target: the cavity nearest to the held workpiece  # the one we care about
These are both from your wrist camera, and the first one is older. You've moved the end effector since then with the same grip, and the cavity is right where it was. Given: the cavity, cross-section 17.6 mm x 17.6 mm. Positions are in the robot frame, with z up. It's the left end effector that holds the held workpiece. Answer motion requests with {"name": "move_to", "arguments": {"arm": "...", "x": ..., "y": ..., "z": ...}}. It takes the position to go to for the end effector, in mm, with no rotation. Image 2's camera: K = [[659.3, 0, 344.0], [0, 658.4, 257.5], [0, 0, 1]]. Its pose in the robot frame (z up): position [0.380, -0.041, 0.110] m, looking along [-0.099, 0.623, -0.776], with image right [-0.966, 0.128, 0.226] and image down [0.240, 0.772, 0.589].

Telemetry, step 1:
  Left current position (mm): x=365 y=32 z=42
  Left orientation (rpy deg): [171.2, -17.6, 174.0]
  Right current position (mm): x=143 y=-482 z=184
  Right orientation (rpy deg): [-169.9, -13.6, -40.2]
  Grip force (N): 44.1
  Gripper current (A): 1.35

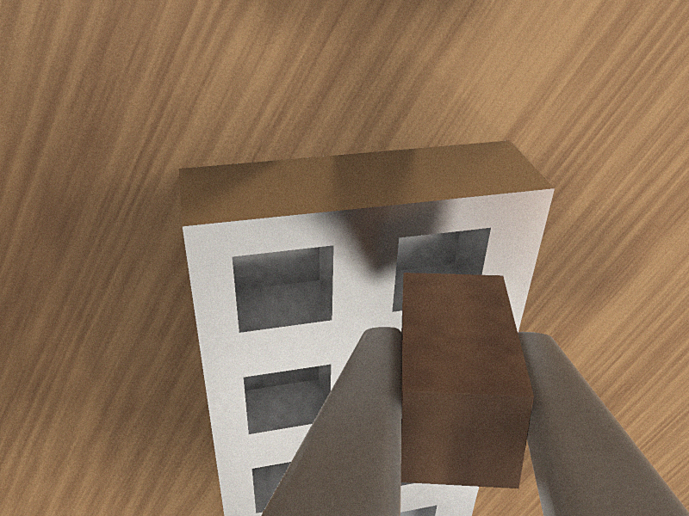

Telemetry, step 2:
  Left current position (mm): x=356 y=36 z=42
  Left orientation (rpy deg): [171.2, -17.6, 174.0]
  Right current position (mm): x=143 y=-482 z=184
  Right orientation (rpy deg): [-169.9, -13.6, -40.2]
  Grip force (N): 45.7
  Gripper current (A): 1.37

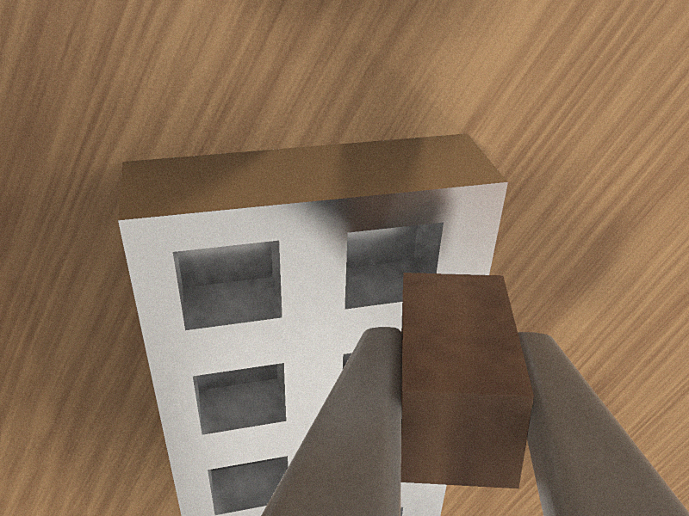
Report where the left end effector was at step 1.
x=365 y=32 z=42
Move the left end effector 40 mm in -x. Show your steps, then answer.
Now at x=356 y=36 z=42
Move by x=-40 y=0 z=0
x: 356 - 40 = 316
y: 36 + 0 = 36
z: 42 + 0 = 42
Final answer: {"name": "move_to", "arguments": {"arm": "left", "x": 316, "y": 36, "z": 42}}
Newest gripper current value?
1.37 A
